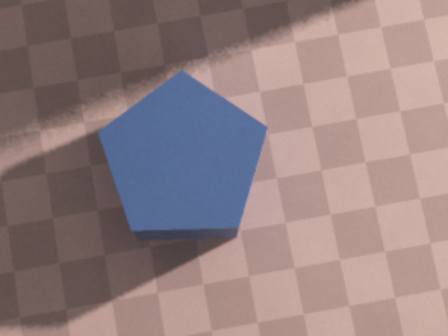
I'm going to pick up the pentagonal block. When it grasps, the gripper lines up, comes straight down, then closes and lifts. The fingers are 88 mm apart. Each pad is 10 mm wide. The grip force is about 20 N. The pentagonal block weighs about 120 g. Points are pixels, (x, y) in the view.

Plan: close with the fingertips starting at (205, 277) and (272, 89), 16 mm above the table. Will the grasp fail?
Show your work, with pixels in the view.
Way in: clear.
The fingers overlap it by 23 mm from their tips.
Width at the pads: 52 mm
Once gripped, the pads press on it about 20° from head-on.
Weight: about 120 g
Center of mass: (184, 165), 27 mm horizontally from the middle of where it's gripped
The pads can hold that.
Answer: No
